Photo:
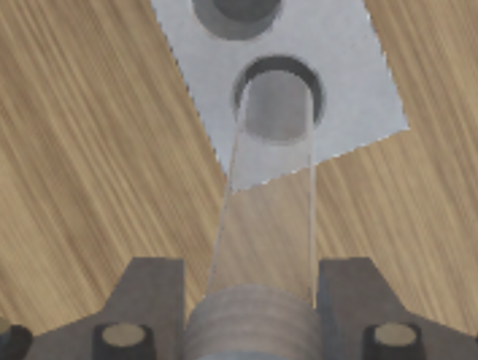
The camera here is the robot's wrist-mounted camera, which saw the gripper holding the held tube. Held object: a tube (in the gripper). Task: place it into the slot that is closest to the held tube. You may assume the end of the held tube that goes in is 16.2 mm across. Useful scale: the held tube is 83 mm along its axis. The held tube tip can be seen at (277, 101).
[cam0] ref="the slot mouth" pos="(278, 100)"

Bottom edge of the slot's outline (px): (276, 142)
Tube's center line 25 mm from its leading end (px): (272, 160)
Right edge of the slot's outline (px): (322, 102)
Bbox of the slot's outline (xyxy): [234, 56, 322, 142]
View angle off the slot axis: 13°
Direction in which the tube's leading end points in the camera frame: [0.20, -0.45, 0.87]
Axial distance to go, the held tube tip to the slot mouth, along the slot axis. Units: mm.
Can't tell exactly from nearly end-on: roughly 0 to 6 mm. A side view would settle it.
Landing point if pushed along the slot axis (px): (277, 99)
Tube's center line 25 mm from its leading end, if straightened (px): (274, 130)
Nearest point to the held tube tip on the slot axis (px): (278, 102)
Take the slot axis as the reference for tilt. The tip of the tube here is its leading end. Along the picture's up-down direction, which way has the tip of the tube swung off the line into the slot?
Upward
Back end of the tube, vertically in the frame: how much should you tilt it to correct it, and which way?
14°, up
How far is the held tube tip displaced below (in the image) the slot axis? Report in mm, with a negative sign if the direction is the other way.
-0.2
